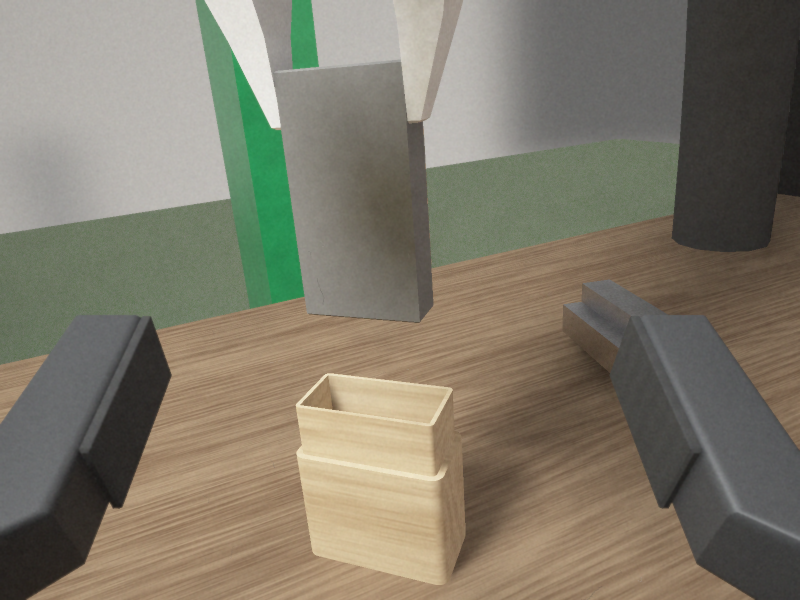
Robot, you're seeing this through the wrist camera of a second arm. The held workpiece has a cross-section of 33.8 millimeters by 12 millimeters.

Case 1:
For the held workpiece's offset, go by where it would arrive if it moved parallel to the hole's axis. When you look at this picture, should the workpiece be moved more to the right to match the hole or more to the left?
left

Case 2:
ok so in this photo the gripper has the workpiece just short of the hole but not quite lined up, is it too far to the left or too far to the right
too far to the right

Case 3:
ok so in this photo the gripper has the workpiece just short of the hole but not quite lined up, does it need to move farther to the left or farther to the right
farther to the left
